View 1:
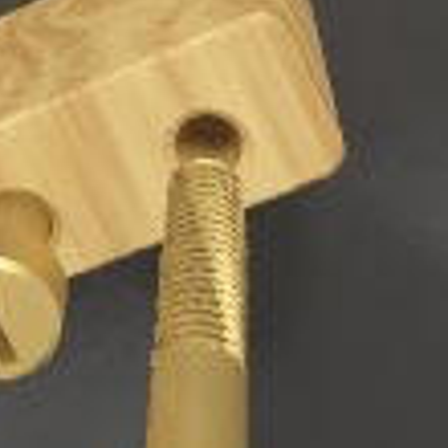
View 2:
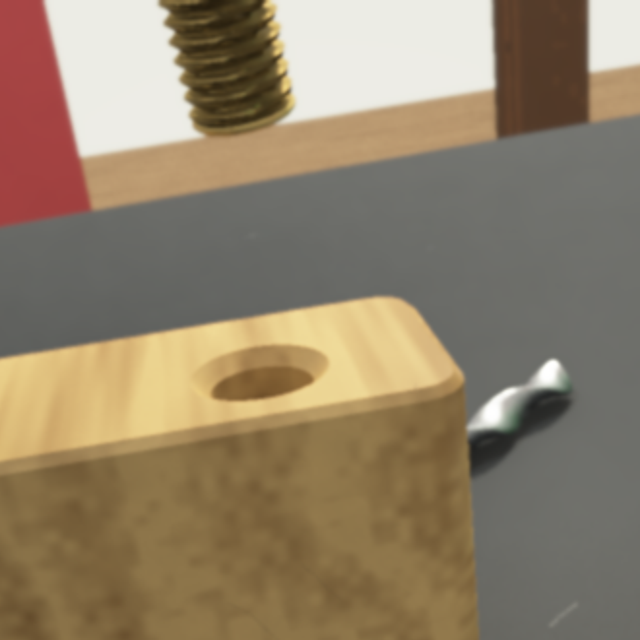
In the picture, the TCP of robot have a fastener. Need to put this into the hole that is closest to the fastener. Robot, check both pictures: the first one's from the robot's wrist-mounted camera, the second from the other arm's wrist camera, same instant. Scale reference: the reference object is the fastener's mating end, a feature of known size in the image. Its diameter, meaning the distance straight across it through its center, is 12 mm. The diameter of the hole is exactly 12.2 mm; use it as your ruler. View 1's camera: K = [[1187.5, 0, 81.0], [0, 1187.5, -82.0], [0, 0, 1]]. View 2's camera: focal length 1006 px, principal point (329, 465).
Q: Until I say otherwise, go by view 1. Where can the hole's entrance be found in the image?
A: (208, 151)
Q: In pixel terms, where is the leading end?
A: (206, 187)
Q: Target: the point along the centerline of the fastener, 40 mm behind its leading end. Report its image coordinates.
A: (198, 396)
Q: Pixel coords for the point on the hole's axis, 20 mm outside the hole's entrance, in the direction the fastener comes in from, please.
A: (207, 207)
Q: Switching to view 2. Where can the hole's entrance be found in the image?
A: (259, 371)
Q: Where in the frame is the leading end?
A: (244, 116)
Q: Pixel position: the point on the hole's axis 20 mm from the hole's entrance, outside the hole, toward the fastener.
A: (231, 197)
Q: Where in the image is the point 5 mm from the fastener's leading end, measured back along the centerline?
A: (233, 69)
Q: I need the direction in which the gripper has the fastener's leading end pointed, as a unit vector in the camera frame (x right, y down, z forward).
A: [0.18, 0.77, 0.61]
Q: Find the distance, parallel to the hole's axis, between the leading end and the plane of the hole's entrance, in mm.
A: 26.9 mm
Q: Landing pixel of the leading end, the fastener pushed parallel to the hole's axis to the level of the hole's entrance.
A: (279, 347)
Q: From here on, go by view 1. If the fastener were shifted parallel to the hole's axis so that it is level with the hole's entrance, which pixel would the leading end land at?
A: (207, 113)
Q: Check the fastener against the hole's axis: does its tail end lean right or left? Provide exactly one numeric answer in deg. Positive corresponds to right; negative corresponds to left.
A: -1
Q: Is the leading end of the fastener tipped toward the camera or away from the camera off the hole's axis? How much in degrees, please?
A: Toward, 11 degrees
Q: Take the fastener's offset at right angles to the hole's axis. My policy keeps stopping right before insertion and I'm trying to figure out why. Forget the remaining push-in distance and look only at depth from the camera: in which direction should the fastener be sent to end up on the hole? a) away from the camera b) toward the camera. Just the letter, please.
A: a
